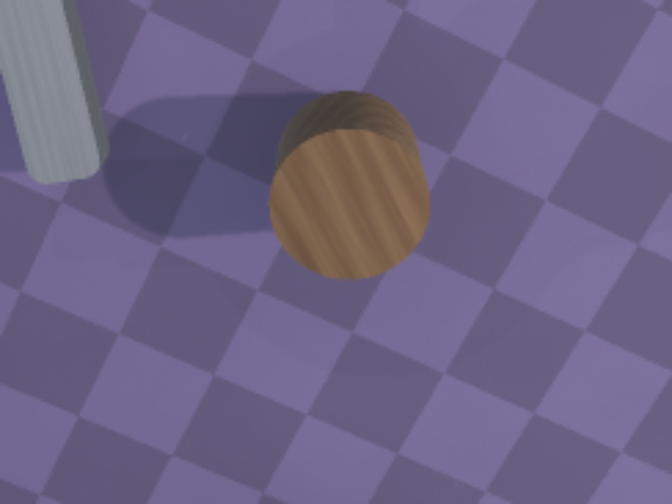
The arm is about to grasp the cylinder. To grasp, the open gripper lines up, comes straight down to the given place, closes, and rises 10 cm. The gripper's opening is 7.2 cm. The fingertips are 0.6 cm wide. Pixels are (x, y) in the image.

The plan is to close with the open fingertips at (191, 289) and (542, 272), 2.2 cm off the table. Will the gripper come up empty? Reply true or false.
true
